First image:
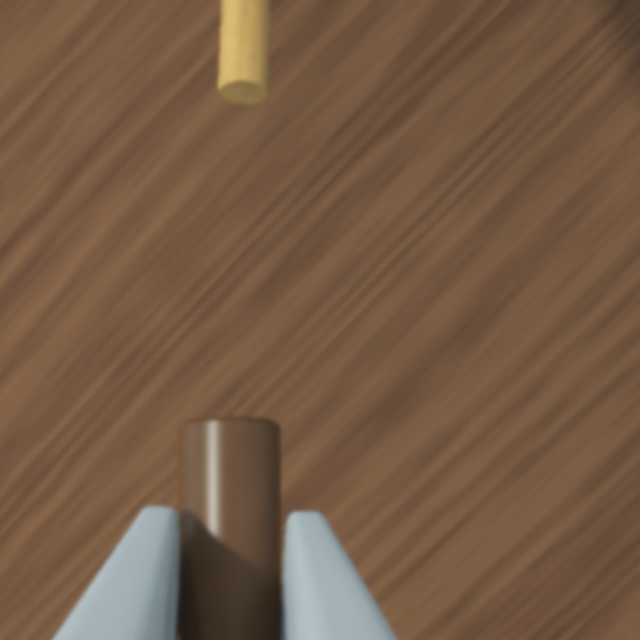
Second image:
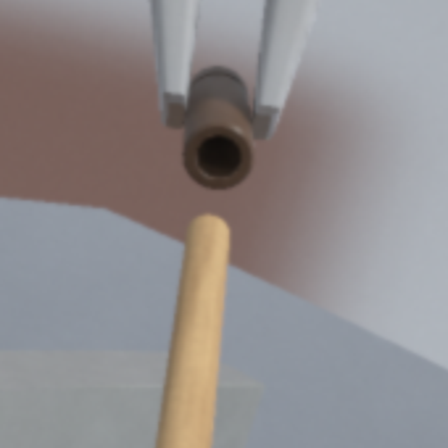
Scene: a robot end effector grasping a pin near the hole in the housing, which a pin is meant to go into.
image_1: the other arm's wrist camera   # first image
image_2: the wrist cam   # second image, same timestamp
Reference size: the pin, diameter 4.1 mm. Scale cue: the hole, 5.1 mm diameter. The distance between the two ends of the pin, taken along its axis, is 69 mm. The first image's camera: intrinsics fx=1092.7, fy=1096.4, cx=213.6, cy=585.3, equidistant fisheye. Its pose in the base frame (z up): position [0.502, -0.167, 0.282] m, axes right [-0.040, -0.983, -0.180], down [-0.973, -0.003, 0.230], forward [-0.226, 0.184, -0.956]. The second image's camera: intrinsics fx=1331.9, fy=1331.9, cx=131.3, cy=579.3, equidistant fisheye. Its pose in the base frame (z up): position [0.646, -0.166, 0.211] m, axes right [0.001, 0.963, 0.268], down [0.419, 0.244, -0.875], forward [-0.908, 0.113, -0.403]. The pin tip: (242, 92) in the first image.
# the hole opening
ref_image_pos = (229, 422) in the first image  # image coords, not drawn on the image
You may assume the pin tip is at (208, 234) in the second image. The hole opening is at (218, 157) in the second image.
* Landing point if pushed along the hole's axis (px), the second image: (208, 147)

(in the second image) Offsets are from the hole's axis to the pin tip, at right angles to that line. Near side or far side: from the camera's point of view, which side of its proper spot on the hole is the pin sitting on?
Near side

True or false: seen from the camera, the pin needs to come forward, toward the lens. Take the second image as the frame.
False
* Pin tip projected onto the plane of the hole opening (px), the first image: (245, 420)

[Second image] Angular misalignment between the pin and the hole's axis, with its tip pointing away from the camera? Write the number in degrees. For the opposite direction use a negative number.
-6
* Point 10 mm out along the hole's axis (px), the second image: (219, 185)

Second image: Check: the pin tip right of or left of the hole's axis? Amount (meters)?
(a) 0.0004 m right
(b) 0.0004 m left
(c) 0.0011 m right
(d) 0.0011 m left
d

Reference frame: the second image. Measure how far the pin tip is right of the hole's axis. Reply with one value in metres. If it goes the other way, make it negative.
-0.0011
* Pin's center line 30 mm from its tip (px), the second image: (186, 415)
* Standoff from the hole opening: 0.0277 m
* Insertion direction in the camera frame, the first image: [0.00, 1.00, 0.03]
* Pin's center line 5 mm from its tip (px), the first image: (244, 43)

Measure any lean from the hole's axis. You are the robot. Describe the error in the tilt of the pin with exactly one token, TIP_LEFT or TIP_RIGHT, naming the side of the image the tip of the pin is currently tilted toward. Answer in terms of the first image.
TIP_LEFT

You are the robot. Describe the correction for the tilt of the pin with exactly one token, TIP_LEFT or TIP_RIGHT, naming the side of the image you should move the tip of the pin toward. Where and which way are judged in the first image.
TIP_RIGHT
